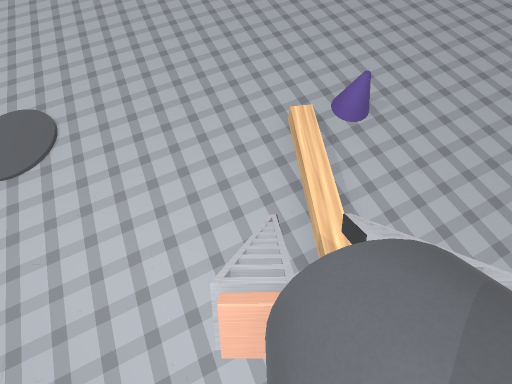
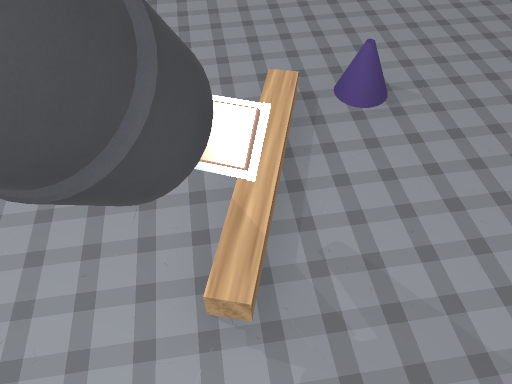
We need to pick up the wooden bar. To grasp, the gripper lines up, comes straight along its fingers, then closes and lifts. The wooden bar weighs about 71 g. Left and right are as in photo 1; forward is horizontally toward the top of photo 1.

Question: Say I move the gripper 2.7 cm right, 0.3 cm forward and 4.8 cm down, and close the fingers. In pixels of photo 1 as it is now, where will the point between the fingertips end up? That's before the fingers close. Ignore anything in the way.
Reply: (327, 233)

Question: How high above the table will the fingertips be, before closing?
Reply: 1.1 cm

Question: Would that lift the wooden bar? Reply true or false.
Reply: true

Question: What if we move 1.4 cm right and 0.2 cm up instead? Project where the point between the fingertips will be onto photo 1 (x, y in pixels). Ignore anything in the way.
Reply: (330, 222)

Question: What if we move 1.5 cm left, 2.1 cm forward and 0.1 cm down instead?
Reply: (286, 195)

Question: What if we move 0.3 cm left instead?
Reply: (305, 223)
